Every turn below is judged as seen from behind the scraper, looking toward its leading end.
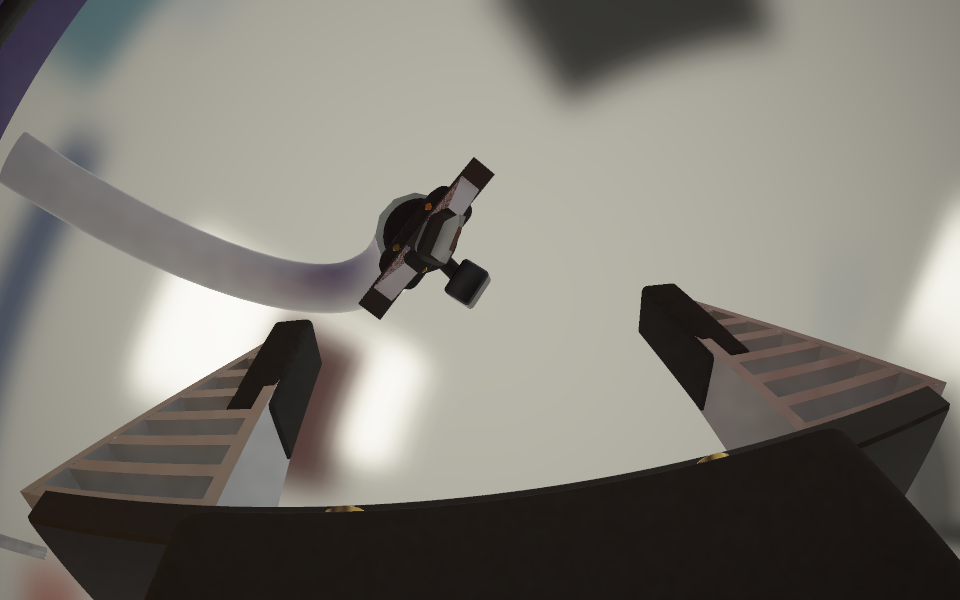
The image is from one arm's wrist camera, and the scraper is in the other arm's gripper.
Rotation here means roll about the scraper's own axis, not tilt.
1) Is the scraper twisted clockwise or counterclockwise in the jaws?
Clockwise

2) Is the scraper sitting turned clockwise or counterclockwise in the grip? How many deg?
16° clockwise
